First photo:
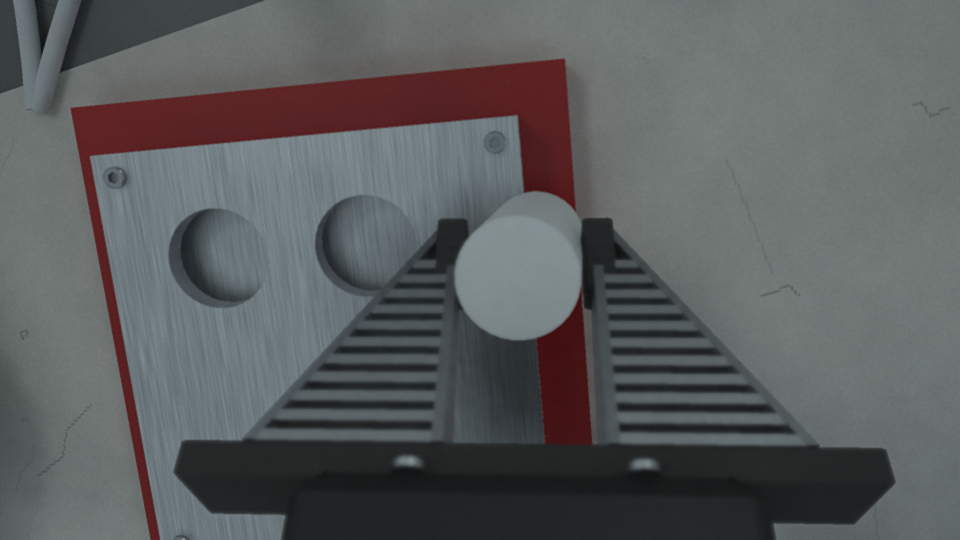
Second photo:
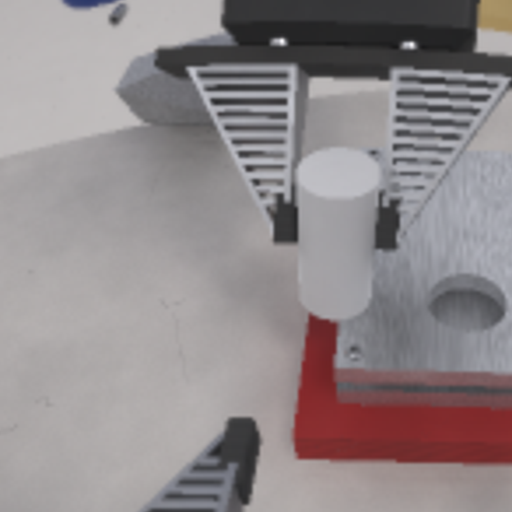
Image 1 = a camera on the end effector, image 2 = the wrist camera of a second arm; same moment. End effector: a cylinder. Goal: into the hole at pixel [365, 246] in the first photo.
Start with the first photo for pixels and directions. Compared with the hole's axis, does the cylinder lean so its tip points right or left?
Right
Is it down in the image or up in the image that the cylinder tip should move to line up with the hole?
Down
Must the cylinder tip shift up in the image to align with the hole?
No
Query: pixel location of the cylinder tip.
[536, 239]
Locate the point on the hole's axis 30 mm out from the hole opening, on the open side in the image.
[335, 270]
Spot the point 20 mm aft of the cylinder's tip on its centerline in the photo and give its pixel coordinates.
[529, 253]
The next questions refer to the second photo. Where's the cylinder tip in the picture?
[335, 293]
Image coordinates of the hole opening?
[467, 302]
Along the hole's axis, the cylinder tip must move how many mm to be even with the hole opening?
1.1 mm
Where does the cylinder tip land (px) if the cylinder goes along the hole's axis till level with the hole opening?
[335, 295]
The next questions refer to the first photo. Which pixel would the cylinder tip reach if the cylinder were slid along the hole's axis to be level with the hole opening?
[535, 238]
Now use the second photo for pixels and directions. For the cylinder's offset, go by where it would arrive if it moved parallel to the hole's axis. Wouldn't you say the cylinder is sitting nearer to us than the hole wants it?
No
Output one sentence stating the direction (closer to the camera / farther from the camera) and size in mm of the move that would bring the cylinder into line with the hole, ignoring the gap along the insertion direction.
Move it 2.8 mm closer to the camera.
